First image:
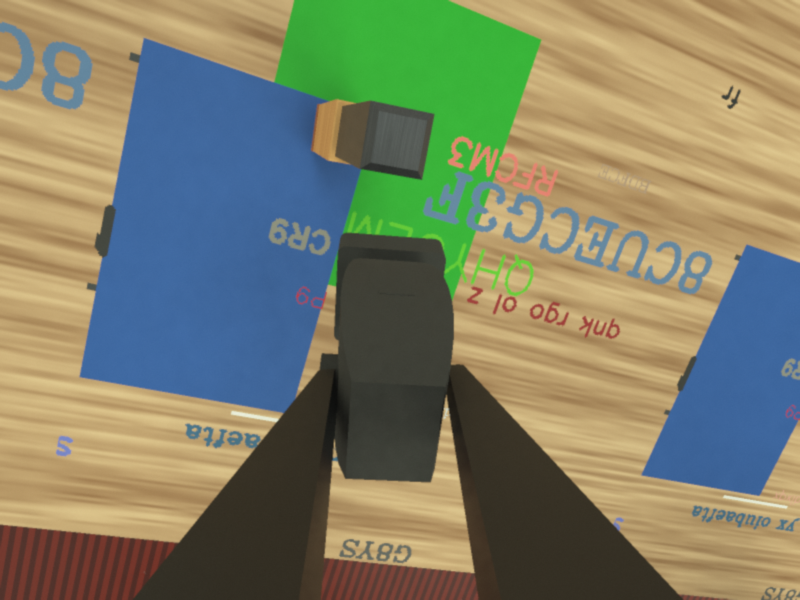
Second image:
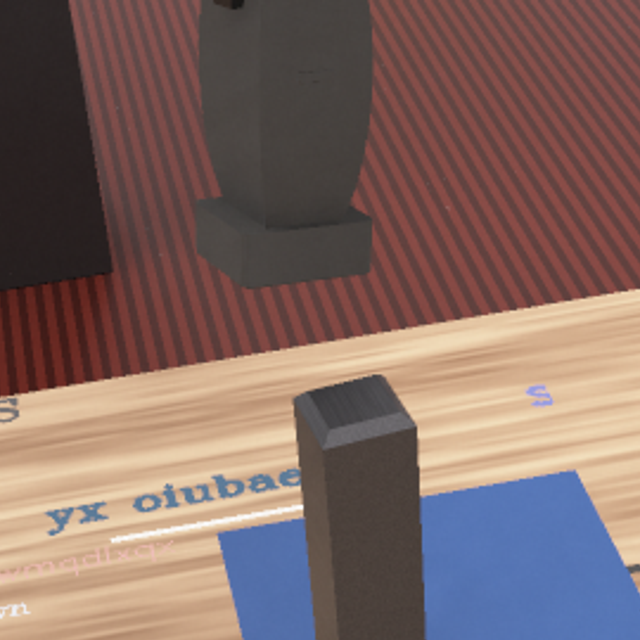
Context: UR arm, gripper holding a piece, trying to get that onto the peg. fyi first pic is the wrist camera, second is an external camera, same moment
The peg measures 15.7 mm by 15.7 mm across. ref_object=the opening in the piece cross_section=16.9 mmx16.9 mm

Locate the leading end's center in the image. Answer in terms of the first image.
[387, 282]
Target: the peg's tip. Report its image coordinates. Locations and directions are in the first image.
[399, 141]
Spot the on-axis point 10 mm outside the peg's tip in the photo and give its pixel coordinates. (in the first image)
[408, 143]
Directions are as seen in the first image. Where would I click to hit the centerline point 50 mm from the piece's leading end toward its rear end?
[392, 412]
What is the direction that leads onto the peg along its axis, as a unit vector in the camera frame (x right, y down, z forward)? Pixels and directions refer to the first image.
[-0.22, -0.30, 0.93]
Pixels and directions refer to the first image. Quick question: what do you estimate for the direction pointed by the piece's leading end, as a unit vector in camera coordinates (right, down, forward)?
[-0.04, -0.45, 0.89]
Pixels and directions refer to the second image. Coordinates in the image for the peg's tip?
[353, 401]
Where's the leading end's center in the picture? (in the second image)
[282, 262]
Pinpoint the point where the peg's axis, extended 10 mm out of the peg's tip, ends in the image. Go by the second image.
[349, 348]
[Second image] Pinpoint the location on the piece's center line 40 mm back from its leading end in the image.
[283, 17]
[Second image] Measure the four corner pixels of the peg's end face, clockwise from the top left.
[307, 391], [375, 374], [400, 412], [330, 429]
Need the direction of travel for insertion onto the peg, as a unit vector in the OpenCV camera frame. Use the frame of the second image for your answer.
[0.09, 0.76, 0.65]
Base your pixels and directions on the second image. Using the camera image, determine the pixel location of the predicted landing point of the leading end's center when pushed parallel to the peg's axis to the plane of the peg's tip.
[286, 307]
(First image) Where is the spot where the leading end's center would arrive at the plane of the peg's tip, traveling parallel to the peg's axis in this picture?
[380, 272]
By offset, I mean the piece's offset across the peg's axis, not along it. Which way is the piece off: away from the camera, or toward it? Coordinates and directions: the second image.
away
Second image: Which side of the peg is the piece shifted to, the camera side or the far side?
The far side, 30.3 mm.
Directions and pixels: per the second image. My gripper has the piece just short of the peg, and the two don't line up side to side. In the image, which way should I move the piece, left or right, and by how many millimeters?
Right, 9.7 mm
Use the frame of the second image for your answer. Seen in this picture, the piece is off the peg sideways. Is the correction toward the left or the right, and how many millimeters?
Toward the right, 9.7 mm
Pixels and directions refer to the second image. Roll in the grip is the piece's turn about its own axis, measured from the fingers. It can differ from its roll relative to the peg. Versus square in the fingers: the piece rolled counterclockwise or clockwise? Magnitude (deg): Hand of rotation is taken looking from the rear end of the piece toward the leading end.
Clockwise, 7 degrees
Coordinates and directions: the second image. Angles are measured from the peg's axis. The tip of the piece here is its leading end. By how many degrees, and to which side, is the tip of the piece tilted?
5° to the left
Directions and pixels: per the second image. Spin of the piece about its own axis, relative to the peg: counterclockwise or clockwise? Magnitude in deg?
Counterclockwise, 7 degrees
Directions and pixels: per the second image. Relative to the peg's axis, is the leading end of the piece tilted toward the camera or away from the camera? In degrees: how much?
Toward, 13 degrees
